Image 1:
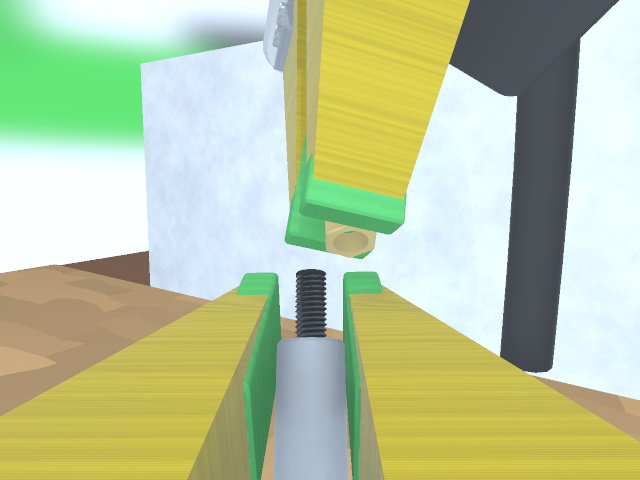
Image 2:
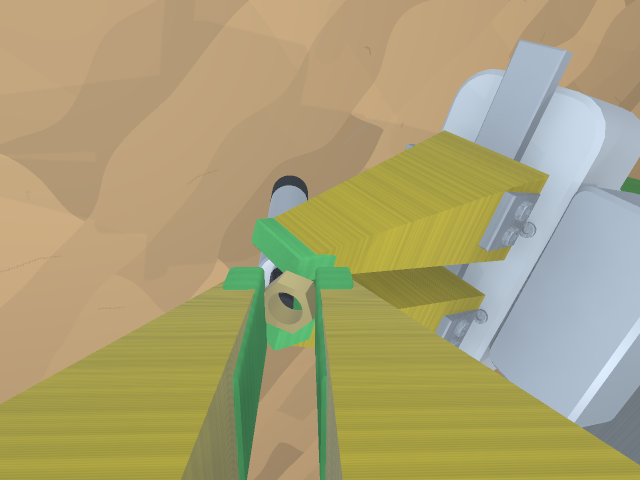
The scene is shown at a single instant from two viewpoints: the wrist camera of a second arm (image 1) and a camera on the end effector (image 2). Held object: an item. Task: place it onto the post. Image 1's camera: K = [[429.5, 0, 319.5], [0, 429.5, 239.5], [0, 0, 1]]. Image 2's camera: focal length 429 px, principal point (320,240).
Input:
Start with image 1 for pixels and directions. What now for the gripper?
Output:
Tilt the item's rear end 19° toward the camera, pivoting on its leading end. Shift the item 7.7 mm left and 1.4 mm away from the camera. Then push it straight on.
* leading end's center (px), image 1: (350,242)
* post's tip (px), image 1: (311,272)
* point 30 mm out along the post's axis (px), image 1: (311,137)
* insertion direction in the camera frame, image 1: [0.01, 0.94, -0.33]
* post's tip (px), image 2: (279,307)
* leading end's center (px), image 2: (294,295)
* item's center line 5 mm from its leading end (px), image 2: (285,308)
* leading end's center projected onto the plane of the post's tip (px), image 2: (295,279)
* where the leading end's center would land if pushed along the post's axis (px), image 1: (351,270)
